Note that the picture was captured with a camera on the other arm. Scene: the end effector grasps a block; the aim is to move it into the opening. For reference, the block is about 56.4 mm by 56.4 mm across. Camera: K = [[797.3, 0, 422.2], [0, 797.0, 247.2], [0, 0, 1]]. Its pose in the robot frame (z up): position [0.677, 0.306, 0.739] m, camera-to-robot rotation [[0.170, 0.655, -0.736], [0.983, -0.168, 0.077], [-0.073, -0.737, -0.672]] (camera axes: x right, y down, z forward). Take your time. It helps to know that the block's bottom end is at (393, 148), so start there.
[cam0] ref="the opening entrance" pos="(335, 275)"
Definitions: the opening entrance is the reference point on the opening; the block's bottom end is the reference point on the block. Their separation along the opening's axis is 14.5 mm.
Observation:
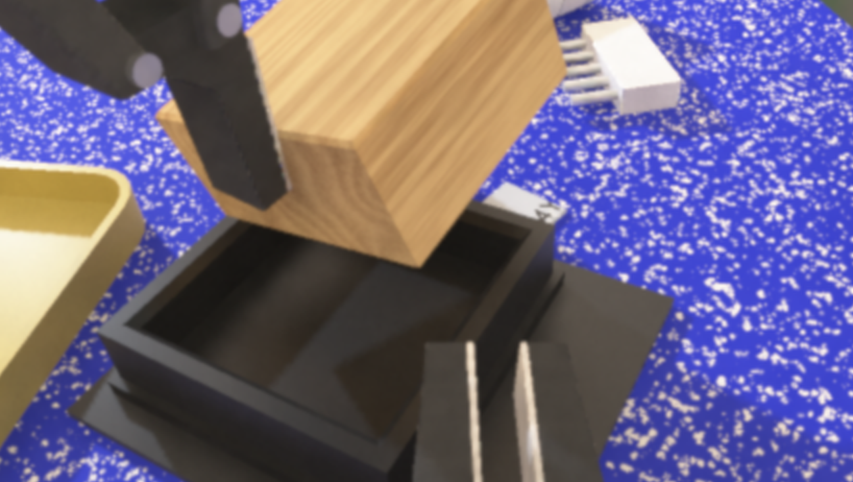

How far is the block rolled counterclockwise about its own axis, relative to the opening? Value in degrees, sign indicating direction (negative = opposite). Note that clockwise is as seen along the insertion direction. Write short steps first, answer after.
Across its bottom, its midline runs from (316, 238) to (460, 71)
Matched to the opening, that would run from (325, 240) to (450, 71)
So it's rolled about 6° clockwise
Final answer: -6
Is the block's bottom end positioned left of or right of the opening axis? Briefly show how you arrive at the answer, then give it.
Bottom at (393, 148), opening at (335, 275)
Gap along the axis ≈ 14.5 mm
Pushed straight in, it lands at (399, 201)
Its miss has a component of 75.0 px right
Scale that way ≈ 4.63 px/mm
Offset = 75.0 / 4.63 = 16.2 mm
Final answer: right
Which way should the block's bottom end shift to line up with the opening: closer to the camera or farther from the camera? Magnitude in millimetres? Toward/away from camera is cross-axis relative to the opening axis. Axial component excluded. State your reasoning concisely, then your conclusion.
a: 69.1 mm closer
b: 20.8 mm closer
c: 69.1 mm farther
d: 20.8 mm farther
Bottom at (393, 148), opening at (335, 275)
Gap along the axis ≈ 14.5 mm
Pushed straight in, it lands at (399, 201)
Its miss has a component of 63.1 px farther from the camera
Scale that way ≈ 3.03 px/mm
Offset = 63.1 / 3.03 = 20.8 mm
Final answer: b
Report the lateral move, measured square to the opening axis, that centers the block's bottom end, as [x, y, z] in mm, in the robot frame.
[20.5, -16.6, 0.0]
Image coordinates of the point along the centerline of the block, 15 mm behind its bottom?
(365, 92)
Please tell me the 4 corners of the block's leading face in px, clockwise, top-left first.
(374, 66), (563, 78), (419, 266), (232, 215)
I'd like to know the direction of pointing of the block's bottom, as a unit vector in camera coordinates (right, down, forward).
[0.36, 0.68, 0.64]
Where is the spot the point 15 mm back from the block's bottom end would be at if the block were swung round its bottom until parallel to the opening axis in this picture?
(385, 88)
